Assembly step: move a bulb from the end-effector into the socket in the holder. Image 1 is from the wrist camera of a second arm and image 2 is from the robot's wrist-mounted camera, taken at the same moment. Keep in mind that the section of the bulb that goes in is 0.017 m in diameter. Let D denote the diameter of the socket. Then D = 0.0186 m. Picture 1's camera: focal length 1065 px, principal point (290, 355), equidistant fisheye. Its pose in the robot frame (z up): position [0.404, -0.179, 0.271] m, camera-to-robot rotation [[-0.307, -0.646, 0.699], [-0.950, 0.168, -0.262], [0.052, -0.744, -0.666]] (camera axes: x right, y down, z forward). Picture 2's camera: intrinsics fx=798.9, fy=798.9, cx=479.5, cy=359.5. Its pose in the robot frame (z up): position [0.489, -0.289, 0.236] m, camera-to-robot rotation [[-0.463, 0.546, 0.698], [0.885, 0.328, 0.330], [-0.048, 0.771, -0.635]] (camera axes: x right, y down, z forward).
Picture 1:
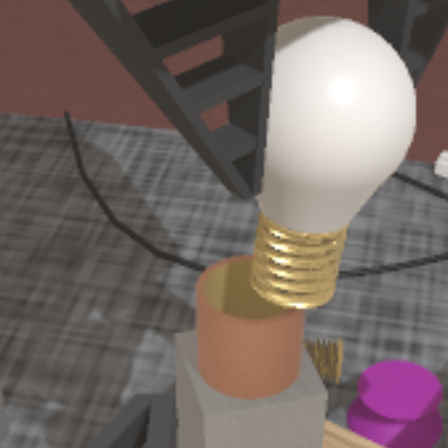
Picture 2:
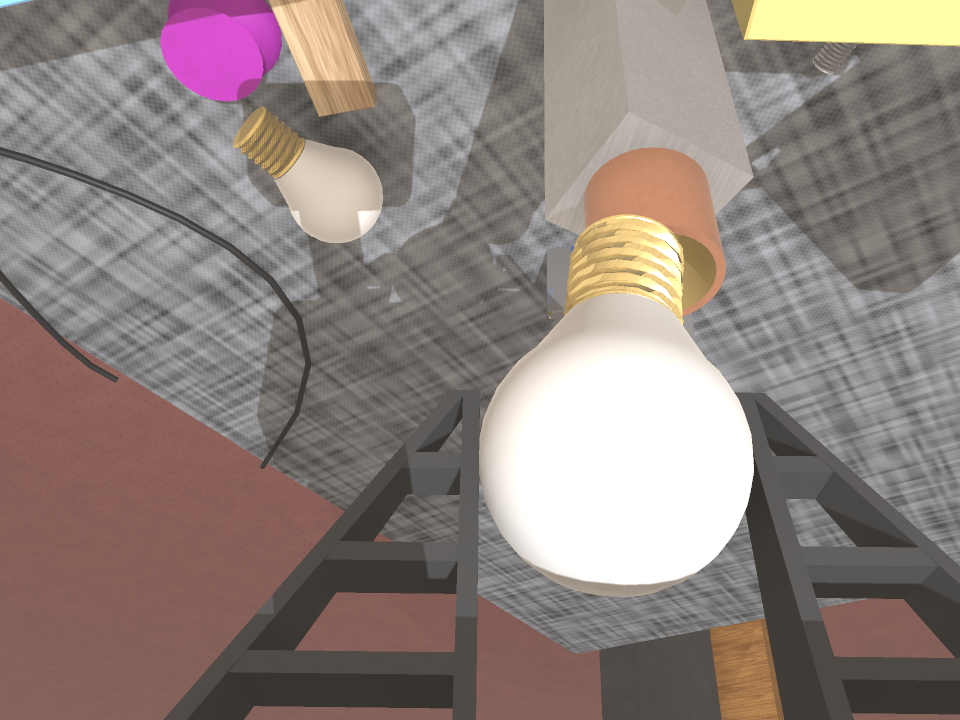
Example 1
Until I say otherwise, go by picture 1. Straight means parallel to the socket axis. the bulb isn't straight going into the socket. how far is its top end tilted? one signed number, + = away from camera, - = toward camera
+4°
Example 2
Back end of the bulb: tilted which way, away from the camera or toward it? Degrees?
Away from the camera, 4°
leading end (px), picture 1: (292, 285)
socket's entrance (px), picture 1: (251, 288)
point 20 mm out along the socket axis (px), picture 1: (254, 201)
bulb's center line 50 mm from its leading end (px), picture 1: (334, 41)
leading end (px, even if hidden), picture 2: (626, 254)
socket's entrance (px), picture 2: (655, 277)
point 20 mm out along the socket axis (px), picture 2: (668, 376)
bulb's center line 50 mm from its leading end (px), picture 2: (605, 553)
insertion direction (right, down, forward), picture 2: [0.05, -0.77, 0.64]
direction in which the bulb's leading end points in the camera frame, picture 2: [0.17, -0.75, 0.64]
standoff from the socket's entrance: 0.1 cm
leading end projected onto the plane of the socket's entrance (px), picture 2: (626, 250)
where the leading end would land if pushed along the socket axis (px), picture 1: (291, 290)
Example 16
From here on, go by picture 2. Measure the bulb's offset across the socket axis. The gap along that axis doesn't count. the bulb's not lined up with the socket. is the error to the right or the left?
to the left
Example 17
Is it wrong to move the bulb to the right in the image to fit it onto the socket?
No
